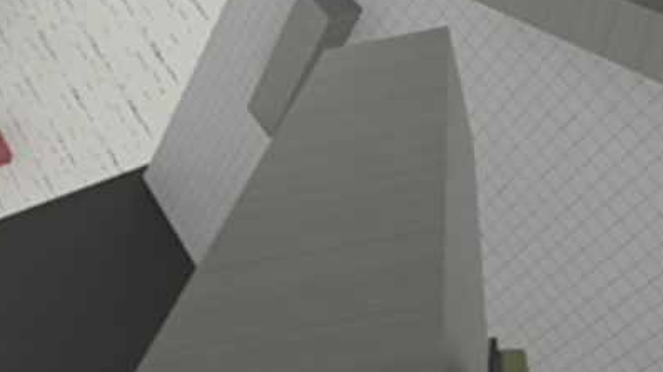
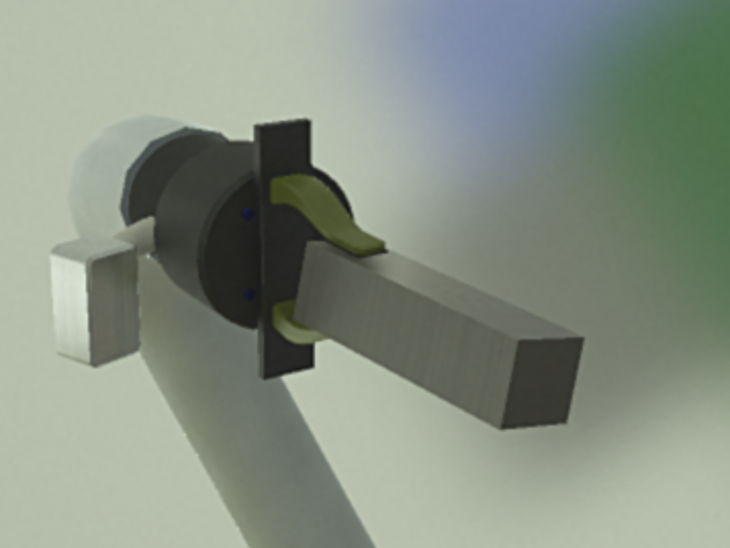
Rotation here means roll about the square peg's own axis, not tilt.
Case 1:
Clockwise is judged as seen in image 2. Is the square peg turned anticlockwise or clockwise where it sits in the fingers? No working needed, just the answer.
Clockwise
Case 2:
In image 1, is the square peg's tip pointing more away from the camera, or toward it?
Away
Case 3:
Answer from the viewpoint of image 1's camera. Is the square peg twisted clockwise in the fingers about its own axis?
No
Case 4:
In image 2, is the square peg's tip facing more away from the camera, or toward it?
Toward
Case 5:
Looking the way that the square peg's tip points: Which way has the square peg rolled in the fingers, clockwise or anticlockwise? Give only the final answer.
Anticlockwise
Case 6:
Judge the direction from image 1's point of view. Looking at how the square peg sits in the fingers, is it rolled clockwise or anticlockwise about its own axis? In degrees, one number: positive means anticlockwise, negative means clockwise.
12
